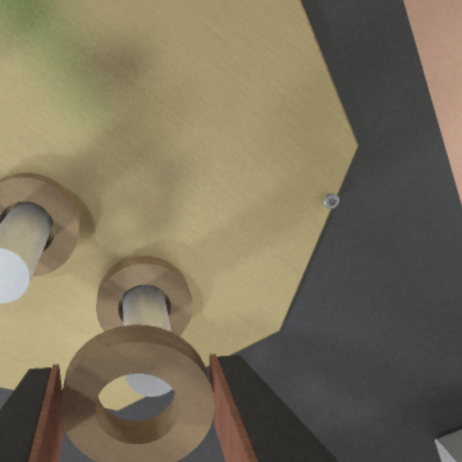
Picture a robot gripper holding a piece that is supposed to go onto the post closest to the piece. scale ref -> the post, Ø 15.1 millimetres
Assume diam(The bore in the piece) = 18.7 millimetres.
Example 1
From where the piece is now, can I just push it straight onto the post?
Not yet. Shift the piece 4.5 mm right and 8.1 mm farther from the camera. Then push it straight on.
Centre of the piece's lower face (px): (136, 388)
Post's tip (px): (152, 373)
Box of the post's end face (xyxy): [125, 350, 180, 396]
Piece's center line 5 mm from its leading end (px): (137, 401)
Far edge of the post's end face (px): (154, 396)
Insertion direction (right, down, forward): [-0.02, -0.36, 0.93]
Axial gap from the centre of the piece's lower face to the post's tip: 16.5 mm
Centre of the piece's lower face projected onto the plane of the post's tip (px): (133, 350)
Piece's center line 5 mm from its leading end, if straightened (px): (137, 401)
